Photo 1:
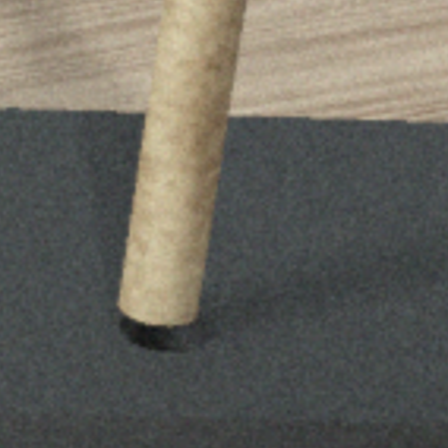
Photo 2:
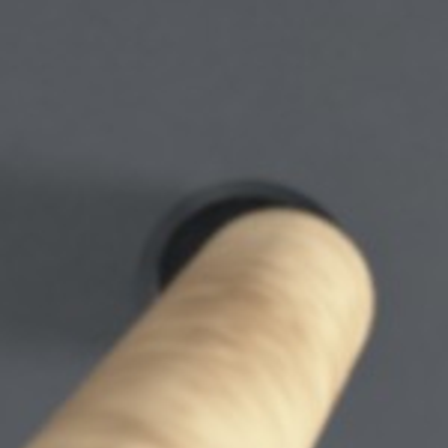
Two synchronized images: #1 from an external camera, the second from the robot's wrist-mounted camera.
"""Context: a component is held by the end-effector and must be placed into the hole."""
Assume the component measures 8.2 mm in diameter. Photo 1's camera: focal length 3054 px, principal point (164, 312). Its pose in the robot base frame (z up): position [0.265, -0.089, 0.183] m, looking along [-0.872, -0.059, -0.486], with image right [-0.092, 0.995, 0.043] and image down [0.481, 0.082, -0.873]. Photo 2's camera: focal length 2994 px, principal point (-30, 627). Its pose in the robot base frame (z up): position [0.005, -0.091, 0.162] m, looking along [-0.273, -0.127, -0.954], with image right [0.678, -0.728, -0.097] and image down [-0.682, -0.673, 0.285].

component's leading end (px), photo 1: (157, 308)
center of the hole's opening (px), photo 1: (167, 327)
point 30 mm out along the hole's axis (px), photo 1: (181, 66)
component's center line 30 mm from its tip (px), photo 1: (199, 37)
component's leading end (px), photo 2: (279, 302)
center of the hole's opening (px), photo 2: (246, 291)
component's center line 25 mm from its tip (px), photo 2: (198, 422)
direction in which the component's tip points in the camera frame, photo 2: [0.22, -0.28, 0.94]
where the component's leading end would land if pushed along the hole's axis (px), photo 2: (279, 291)
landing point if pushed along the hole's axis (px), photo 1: (156, 331)
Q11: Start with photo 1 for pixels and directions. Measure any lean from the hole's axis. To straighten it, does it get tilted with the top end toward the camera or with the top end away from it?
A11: Top toward
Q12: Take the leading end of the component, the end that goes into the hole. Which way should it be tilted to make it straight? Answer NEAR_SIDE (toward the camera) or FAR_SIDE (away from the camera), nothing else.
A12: FAR_SIDE
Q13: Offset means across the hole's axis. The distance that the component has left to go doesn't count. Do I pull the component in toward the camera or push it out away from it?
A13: Push it out away from the camera, 1.0 mm.
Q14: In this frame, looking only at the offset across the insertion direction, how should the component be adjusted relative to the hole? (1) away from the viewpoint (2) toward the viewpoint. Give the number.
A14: 1
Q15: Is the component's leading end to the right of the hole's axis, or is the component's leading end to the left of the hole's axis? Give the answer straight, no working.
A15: left
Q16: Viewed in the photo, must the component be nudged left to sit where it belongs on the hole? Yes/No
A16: No
